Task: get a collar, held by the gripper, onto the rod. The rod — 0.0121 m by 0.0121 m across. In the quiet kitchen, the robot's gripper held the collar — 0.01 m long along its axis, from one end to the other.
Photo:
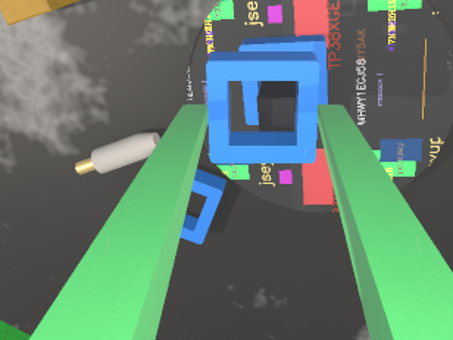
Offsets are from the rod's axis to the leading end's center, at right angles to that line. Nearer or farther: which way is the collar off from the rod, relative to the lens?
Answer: Nearer

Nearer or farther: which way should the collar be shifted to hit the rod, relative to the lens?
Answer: Farther

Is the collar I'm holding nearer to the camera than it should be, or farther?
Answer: It's nearer than it should be.

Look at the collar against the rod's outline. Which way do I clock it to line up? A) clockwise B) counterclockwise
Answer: B

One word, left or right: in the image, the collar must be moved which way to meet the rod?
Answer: right

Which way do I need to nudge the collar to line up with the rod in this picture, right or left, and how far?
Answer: Right, 5 mm

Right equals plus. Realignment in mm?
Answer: 5 mm

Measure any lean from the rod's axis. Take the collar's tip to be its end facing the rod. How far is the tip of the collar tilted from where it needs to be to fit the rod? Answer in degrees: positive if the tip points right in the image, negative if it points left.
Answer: -5°

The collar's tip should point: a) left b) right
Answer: b

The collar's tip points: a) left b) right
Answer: a
